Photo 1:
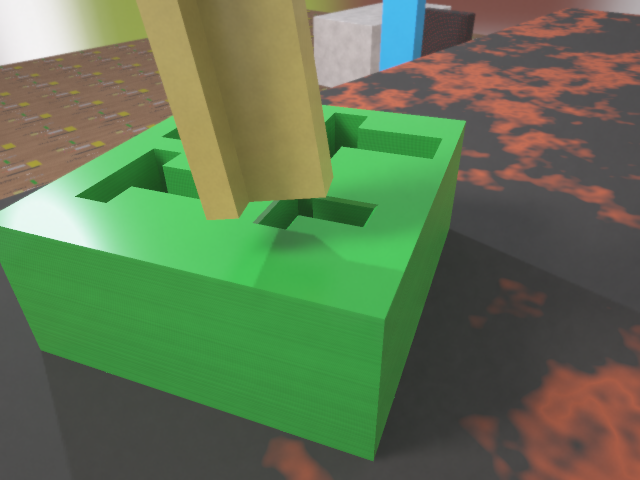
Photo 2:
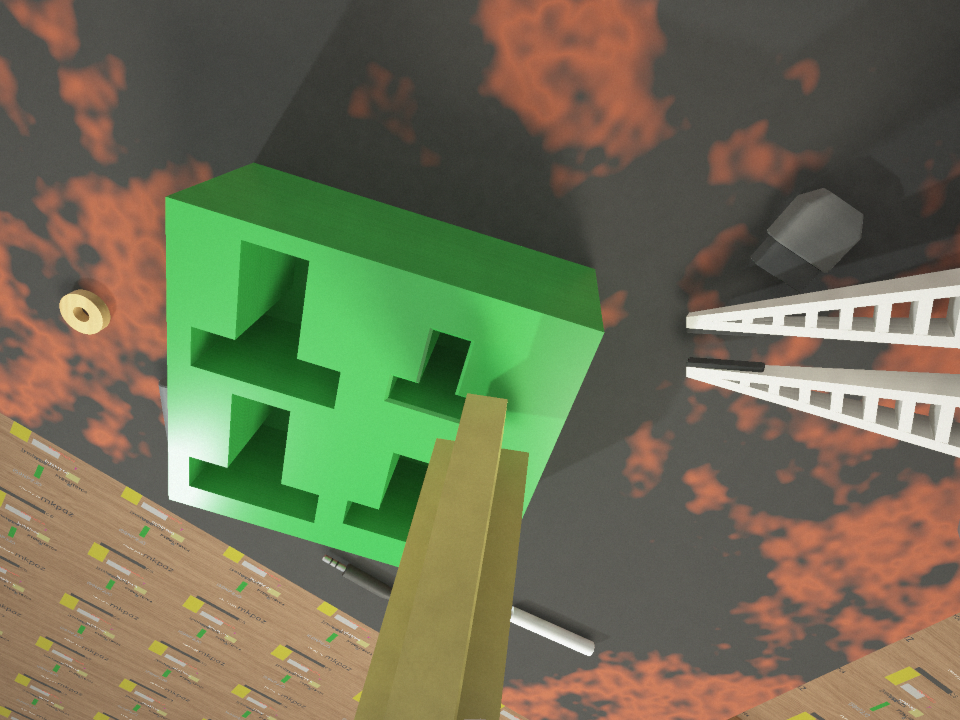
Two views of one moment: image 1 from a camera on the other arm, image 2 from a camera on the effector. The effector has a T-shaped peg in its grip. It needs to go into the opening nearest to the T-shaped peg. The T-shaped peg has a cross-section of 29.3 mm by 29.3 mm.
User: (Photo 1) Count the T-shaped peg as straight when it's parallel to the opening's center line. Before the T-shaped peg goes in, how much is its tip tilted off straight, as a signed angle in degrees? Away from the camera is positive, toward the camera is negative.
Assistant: -3°

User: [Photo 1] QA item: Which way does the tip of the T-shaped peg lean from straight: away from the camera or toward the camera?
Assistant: The tip leans 3° toward the camera.

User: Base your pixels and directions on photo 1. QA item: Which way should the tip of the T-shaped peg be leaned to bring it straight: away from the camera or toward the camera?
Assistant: The tip should be leaned 3° away from the camera.

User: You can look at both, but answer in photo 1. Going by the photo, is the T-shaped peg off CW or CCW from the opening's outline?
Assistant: It's off 11° CCW.

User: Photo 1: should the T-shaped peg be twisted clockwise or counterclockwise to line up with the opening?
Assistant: clockwise

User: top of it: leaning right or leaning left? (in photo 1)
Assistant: left

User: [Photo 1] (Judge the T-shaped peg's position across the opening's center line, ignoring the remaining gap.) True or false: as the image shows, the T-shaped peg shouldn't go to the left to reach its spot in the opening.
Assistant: True

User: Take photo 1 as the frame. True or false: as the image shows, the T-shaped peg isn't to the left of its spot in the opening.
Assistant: False

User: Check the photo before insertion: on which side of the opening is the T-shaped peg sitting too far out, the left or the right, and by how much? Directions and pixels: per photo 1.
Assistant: The left, 13 mm

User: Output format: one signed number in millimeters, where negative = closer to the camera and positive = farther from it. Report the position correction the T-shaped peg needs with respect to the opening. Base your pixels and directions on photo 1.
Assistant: 14
